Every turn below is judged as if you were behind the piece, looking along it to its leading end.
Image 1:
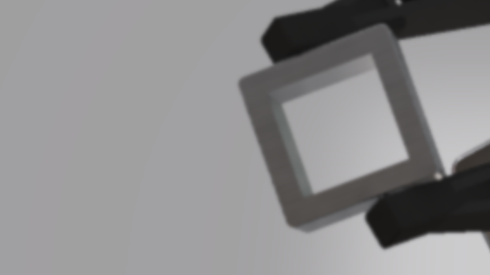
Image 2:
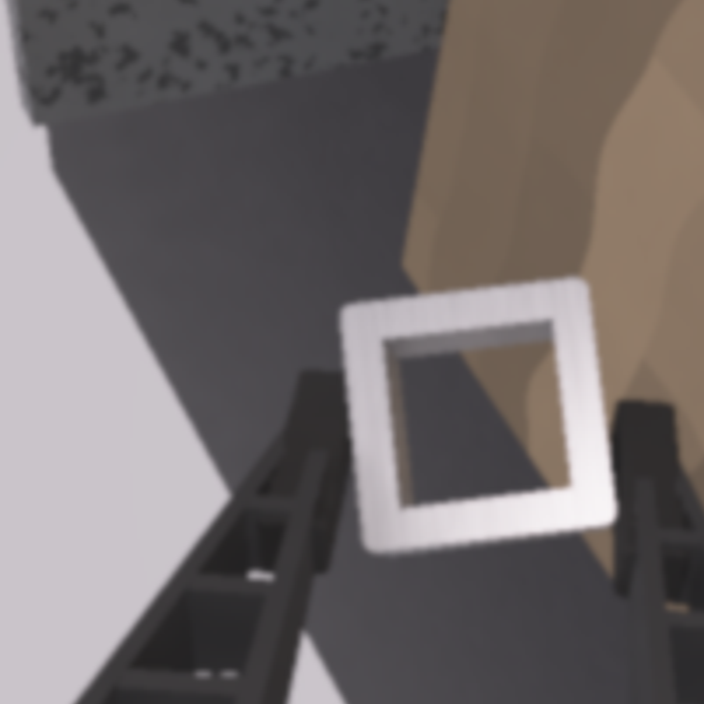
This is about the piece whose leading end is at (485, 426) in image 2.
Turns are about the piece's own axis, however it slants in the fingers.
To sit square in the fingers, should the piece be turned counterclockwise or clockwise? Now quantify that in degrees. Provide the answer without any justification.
clockwise, 11.3°

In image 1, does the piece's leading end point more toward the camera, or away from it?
toward
